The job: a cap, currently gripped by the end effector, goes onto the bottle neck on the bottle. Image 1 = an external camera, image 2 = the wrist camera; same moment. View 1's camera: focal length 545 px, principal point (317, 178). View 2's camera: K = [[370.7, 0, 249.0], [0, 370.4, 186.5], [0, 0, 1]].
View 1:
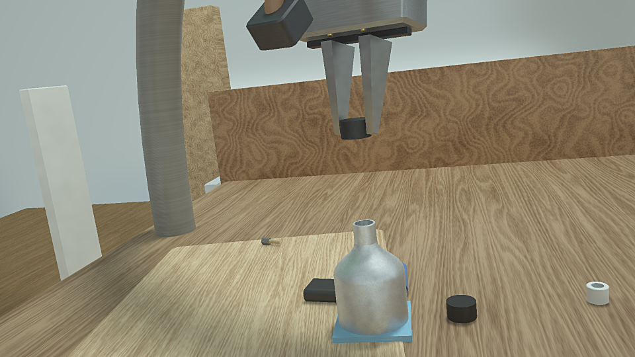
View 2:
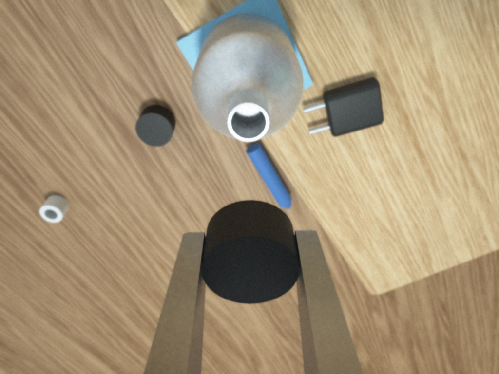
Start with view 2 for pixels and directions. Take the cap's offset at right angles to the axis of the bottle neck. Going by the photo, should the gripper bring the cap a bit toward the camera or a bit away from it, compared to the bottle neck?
A bit toward the camera, 1 mm.

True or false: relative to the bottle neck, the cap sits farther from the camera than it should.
True

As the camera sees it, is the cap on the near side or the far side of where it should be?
the far side
